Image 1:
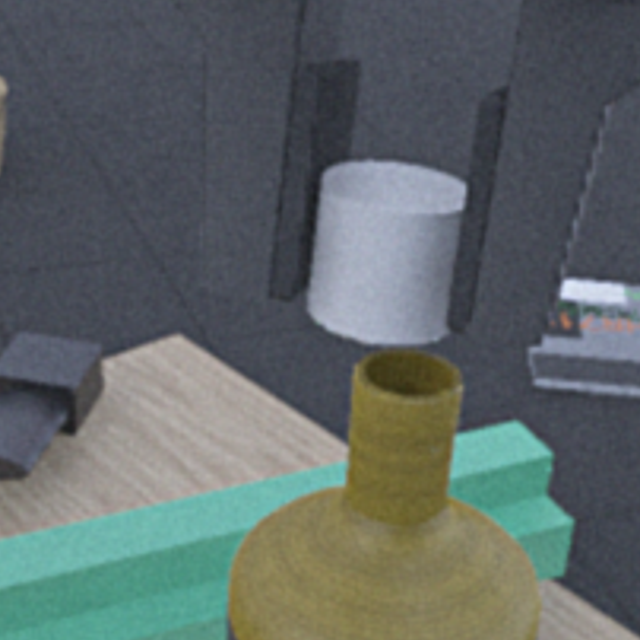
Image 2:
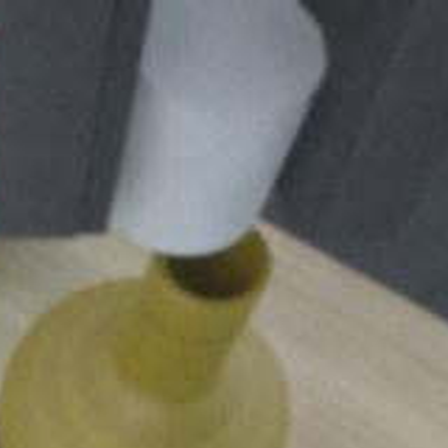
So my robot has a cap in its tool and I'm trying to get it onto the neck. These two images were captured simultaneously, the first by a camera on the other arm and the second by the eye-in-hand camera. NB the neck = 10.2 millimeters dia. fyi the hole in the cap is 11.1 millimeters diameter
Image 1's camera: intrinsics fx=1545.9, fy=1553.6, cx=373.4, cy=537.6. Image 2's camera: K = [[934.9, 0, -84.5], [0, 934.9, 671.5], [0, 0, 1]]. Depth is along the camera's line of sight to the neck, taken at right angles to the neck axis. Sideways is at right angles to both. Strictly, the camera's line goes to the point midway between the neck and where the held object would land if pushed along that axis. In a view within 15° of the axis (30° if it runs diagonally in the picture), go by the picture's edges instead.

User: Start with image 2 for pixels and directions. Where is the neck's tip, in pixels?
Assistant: (213, 258)

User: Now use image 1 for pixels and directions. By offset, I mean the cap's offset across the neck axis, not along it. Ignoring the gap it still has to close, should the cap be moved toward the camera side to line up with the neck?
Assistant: Yes

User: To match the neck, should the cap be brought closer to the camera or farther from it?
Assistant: Closer

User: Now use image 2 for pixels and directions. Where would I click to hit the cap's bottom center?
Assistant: (175, 190)

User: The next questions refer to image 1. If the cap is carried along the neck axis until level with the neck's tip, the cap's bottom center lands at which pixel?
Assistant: (377, 346)

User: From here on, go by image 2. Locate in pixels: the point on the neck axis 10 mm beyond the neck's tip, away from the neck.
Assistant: (255, 169)

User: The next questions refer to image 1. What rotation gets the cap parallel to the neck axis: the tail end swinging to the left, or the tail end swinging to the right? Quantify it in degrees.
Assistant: 2° left

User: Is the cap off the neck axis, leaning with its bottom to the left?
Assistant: yes

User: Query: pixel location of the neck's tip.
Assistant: (408, 373)

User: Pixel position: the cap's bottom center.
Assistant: (380, 315)

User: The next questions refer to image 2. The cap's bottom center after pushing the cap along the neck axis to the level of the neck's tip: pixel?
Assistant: (165, 218)

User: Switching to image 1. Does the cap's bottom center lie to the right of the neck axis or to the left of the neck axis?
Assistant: left

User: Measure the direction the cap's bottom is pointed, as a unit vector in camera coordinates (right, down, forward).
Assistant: [-0.13, 0.85, 0.51]

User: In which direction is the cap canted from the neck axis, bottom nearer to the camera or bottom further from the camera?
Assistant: nearer

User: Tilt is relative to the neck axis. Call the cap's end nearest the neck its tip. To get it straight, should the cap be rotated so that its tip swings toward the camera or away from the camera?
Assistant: Away from the camera
